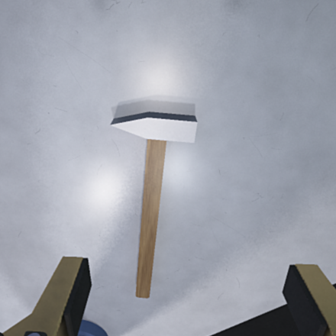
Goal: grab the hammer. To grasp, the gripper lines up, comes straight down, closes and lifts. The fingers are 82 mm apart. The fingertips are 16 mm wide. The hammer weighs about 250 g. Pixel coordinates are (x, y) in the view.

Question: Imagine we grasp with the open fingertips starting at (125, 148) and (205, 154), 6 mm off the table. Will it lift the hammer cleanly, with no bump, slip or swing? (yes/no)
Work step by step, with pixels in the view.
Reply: Way in: clear.
The fingers overlap it by 9 mm from their tips.
Width at the pads: 18 mm
Once gripped, the pads press on it head-on.
Weight: about 250 g
Center of mass: (159, 144), 9 mm horizontally from the middle of where it's gripped
The pads can hold that.
Answer: yes
